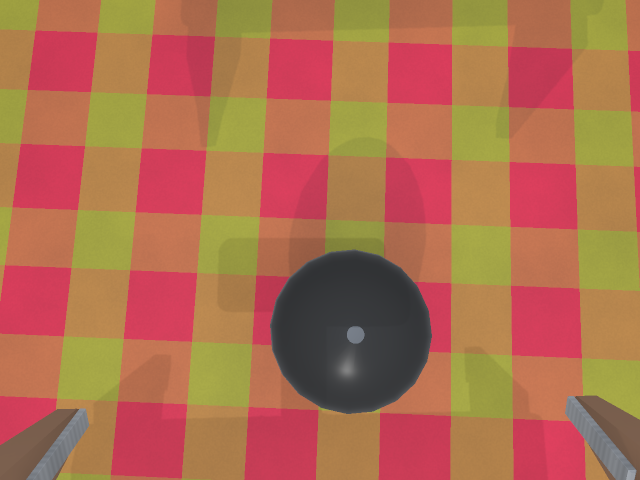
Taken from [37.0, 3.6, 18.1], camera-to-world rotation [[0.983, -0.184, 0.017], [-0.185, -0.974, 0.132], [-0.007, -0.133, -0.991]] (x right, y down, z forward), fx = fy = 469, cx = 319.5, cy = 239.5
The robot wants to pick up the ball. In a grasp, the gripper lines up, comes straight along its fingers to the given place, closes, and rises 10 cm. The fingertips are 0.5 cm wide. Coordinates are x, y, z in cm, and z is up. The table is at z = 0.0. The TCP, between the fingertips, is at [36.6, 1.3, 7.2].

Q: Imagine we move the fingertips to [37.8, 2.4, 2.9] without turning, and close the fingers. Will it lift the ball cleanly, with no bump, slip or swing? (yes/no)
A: yes

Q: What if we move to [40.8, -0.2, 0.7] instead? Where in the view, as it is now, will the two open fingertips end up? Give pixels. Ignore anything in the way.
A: [298, 391] and [596, 384]

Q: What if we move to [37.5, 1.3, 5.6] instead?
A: [155, 394] and [571, 384]

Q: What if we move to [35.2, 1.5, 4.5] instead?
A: [84, 393] and [465, 383]
